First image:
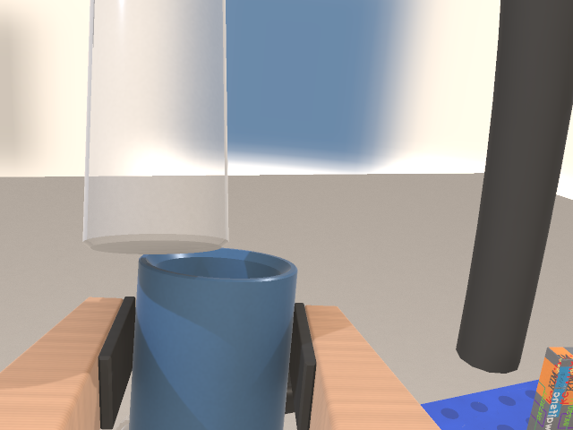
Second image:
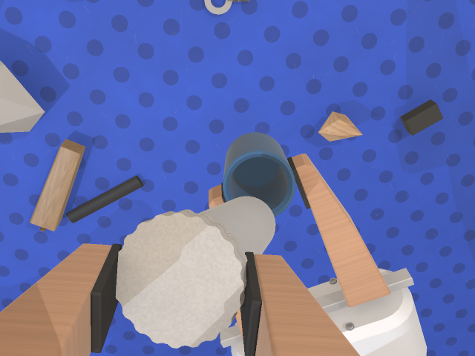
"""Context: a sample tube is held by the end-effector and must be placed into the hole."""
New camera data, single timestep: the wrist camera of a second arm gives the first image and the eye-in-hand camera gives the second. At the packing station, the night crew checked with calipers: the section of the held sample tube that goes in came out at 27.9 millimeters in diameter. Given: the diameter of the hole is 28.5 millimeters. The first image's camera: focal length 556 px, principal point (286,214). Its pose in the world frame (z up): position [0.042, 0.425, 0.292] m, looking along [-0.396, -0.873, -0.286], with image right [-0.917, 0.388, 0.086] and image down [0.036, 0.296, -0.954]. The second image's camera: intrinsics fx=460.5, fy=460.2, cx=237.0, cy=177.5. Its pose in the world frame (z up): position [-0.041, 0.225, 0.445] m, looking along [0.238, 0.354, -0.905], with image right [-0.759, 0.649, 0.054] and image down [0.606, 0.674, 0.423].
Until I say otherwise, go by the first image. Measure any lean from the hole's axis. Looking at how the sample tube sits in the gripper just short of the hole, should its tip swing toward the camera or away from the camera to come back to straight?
Its tip should swing 16.6° away from the camera.

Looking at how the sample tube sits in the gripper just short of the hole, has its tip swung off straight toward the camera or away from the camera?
Its tip has swung 16.6° toward the camera.
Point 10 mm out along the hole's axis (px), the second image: (260,192)
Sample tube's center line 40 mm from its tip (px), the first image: (159,57)
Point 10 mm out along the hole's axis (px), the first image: (222,217)
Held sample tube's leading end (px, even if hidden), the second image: (247,224)
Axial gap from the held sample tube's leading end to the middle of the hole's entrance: 4.7 mm

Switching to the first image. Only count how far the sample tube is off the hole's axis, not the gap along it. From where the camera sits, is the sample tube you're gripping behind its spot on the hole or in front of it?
In front

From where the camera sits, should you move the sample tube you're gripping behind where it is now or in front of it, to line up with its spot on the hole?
Behind
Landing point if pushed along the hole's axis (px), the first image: (156,271)

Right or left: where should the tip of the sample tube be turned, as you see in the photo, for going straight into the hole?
left

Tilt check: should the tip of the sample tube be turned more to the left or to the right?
left
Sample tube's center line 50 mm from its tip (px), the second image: (225,241)
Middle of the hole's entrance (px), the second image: (259,186)
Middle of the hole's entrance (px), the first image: (219,261)
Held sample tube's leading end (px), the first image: (157,248)
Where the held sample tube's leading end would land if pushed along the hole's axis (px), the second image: (247,221)

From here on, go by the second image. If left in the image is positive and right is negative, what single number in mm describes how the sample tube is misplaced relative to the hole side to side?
+7.7 mm
